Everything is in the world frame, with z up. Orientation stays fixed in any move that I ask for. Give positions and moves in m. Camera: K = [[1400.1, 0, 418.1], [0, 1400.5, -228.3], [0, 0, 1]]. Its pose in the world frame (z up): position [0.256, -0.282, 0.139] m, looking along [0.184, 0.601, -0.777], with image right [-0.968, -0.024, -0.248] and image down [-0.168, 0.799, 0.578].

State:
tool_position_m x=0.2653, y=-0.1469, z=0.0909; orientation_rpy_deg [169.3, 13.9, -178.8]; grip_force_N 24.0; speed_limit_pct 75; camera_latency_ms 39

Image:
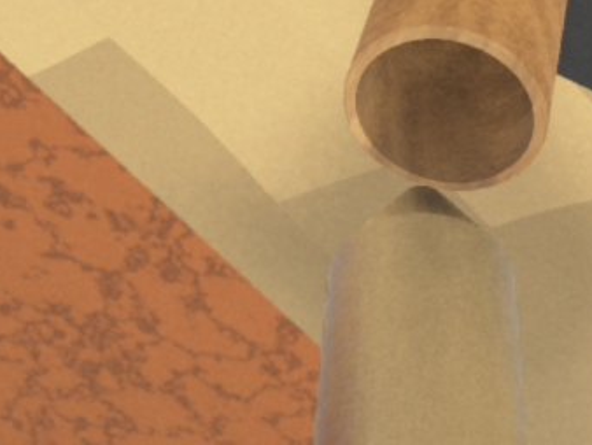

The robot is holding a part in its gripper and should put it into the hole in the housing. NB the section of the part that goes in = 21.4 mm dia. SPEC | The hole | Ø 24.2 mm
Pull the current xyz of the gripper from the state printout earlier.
x=0.2653, y=-0.1469, z=0.0909
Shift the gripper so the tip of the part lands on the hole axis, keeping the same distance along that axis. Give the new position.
x=0.2654, y=-0.1469, z=0.0909
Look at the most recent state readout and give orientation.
[169.3, 13.9, -178.8]
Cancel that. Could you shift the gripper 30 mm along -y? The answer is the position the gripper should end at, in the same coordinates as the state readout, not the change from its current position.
x=0.2653, y=-0.1769, z=0.0909
